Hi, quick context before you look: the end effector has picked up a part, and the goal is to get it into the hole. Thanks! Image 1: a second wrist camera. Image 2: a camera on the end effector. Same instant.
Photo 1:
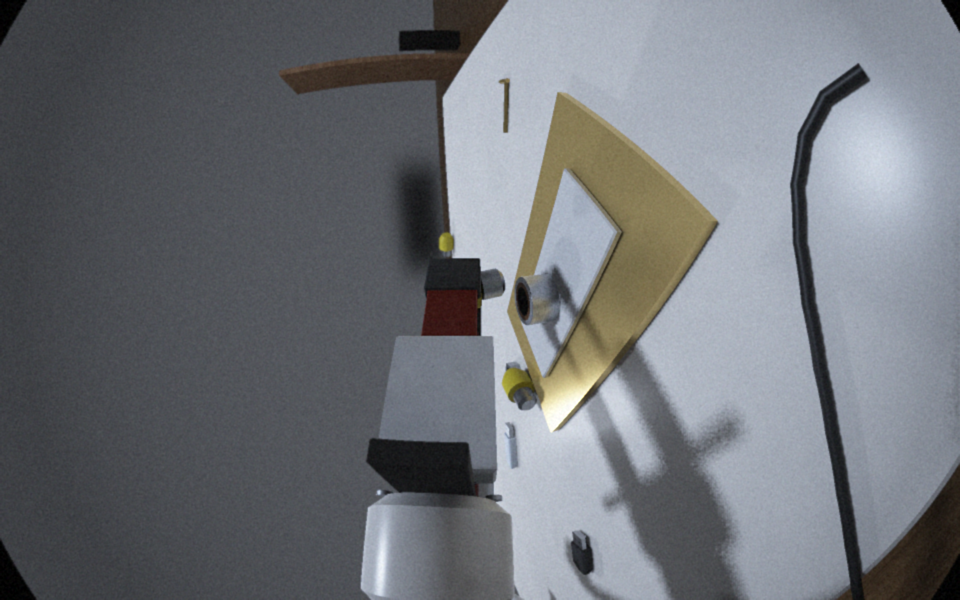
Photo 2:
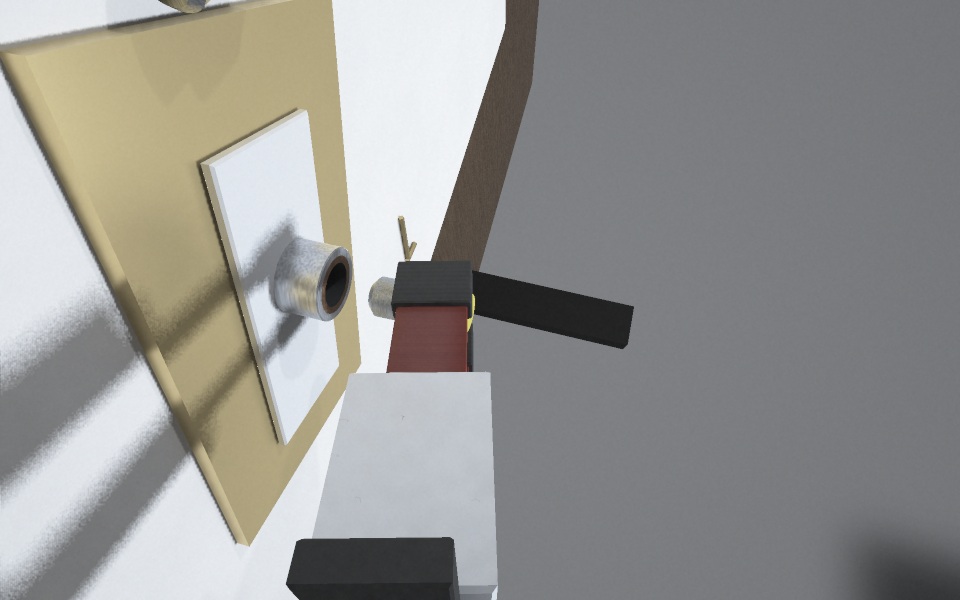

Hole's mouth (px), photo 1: (522,301)
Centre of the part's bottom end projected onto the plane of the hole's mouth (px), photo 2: (349,289)
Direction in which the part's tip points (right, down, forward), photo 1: [0.96, -0.21, 0.20]
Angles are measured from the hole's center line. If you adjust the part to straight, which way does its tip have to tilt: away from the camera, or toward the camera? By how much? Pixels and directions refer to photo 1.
Away from the camera, 2 degrees
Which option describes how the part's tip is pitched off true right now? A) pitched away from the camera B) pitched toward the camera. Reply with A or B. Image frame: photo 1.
B
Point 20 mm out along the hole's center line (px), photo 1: (485,306)
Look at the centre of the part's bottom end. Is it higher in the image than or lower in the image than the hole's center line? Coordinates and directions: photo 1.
Higher
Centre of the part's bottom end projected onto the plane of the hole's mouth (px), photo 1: (520,279)
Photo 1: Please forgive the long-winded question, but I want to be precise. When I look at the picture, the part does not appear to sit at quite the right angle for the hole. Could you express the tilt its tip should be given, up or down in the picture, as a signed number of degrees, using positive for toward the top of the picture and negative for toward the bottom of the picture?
-5°
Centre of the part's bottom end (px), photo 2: (374,295)
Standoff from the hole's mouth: 9.9 mm
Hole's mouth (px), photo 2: (336,284)
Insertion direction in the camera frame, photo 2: [-0.97, -0.23, 0.12]
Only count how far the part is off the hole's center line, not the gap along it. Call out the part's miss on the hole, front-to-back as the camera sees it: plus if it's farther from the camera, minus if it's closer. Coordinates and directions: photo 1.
-1.0 mm
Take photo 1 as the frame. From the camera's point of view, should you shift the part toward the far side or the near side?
The far side
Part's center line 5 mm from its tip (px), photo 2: (387,297)
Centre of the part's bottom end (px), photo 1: (502,281)
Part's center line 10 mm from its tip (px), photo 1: (483,285)
